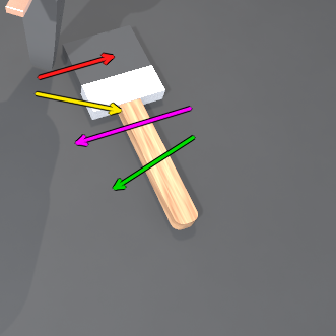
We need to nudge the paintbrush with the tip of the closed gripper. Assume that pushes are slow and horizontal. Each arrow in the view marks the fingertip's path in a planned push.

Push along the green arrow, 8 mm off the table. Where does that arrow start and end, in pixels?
From (193, 137) to (115, 187)

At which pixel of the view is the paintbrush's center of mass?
(126, 100)

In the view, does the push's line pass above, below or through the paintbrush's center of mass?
Below it

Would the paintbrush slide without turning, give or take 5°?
No.
